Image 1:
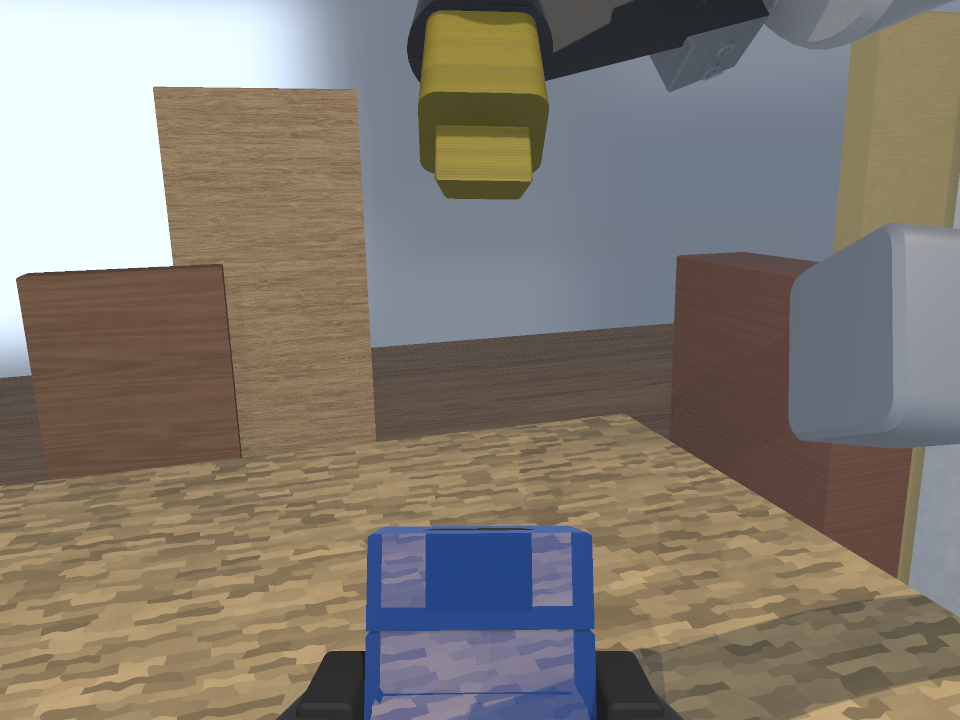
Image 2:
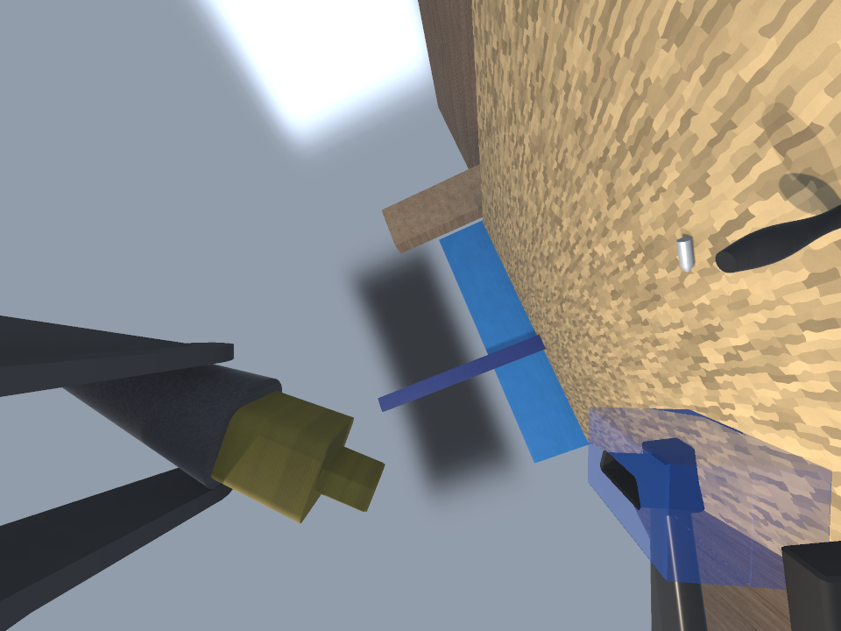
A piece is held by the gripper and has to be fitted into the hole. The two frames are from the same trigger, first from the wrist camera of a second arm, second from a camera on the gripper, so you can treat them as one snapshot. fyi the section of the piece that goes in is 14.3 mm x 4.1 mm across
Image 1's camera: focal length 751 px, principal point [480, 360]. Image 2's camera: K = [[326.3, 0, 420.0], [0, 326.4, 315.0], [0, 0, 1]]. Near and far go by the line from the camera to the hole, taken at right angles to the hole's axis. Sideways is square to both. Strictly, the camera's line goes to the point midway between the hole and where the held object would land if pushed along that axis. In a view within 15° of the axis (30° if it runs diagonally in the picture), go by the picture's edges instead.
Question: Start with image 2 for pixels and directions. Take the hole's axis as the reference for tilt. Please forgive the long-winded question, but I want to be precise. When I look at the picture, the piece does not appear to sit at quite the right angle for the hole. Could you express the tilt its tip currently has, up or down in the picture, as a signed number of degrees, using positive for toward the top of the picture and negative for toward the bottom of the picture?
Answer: -18°
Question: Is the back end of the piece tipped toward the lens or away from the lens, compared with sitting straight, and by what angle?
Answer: Toward the lens, 10°
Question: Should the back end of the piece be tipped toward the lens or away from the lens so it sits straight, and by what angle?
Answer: Away from the lens, 10°
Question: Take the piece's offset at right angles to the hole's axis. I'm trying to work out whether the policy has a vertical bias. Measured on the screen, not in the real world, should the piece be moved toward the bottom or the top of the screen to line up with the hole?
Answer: Top
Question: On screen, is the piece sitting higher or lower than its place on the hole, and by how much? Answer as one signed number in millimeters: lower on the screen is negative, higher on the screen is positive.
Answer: -4 mm
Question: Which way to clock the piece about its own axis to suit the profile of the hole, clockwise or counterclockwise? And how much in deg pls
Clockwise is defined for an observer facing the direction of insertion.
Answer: clockwise, 1°
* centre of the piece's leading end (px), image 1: [483, 190]
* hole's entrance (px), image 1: [478, 529]
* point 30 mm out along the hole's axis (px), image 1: [477, 321]
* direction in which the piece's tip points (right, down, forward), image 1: [0.02, 0.87, -0.50]
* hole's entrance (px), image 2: [618, 475]
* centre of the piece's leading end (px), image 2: [377, 484]
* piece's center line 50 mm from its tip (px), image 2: [170, 397]
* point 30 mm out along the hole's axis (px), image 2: [467, 468]
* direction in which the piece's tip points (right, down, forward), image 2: [0.93, 0.35, -0.07]
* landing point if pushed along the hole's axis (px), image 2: [619, 496]
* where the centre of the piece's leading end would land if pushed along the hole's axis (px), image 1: [485, 530]
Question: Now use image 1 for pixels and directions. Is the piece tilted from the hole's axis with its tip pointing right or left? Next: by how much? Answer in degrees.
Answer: right, 1°
